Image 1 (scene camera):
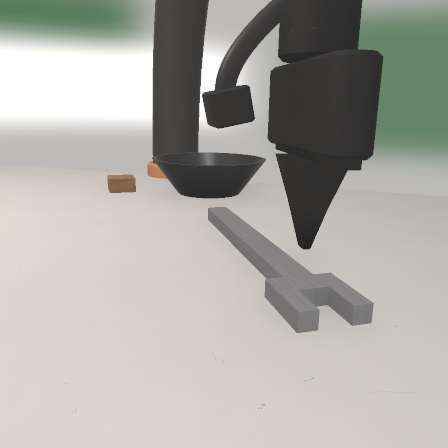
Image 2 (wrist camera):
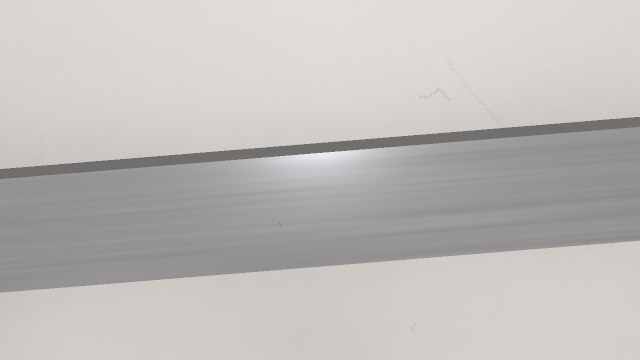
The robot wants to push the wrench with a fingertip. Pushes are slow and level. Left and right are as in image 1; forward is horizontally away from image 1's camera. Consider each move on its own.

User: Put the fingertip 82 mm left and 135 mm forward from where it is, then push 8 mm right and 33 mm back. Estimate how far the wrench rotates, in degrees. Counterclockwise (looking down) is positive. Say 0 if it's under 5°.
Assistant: 0

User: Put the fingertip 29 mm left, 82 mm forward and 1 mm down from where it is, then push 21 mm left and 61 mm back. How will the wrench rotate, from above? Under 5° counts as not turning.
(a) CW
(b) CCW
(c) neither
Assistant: b

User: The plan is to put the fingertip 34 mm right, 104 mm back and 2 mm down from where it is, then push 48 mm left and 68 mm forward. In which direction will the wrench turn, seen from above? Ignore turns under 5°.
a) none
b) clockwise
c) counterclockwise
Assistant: a
